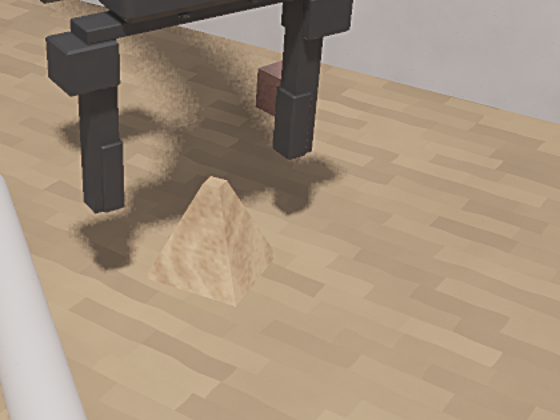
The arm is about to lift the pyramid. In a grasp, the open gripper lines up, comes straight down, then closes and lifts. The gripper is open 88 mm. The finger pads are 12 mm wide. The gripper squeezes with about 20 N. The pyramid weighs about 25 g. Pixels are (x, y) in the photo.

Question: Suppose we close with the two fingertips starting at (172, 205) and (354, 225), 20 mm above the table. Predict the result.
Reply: It slips out as the fingers close.
